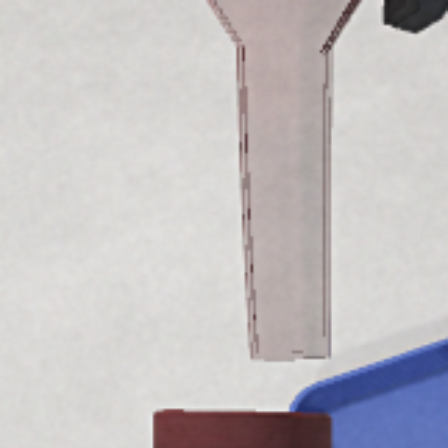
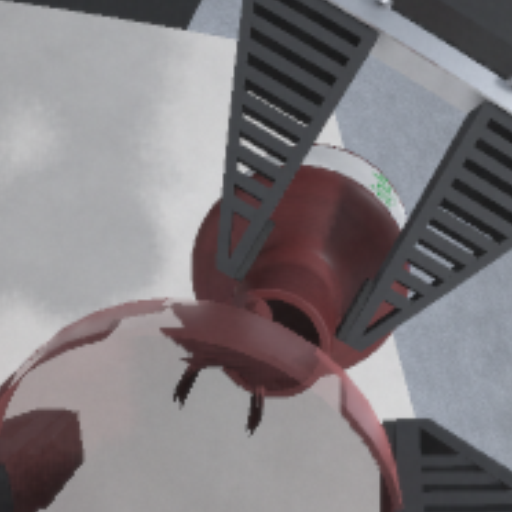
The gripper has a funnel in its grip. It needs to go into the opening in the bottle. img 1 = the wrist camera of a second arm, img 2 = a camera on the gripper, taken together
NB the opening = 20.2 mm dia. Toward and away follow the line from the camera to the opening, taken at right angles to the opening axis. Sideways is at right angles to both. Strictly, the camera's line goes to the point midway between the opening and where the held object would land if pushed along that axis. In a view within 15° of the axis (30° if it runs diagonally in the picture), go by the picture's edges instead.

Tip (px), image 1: (290, 359)
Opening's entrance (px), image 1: (243, 412)
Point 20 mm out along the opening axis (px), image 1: (247, 265)
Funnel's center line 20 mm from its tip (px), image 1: (286, 203)
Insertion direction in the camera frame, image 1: [0.00, 0.99, -0.16]
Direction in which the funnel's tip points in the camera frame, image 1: [0.04, 1.00, -0.05]
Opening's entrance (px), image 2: (271, 345)
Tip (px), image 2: (245, 320)
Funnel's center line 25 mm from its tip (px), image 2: (230, 365)
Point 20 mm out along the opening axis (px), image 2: (254, 388)
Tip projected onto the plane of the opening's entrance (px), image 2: (252, 307)
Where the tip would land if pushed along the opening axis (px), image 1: (289, 412)

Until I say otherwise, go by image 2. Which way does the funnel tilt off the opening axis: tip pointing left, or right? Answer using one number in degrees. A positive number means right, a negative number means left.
-2.9

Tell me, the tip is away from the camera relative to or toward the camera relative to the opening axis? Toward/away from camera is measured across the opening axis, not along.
Toward

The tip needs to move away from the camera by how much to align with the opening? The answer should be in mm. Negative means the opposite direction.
6

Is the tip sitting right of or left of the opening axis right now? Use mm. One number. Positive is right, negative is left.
-7

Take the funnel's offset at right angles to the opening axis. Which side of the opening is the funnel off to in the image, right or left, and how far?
Left, 7 mm

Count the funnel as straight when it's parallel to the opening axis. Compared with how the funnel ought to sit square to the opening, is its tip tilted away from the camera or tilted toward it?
Away from the camera

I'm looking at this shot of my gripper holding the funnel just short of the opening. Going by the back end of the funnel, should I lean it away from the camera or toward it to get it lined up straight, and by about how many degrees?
Away from the camera, 5.9°

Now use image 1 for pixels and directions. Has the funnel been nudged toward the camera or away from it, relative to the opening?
Toward it

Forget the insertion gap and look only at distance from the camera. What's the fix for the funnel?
Move it away from the camera.
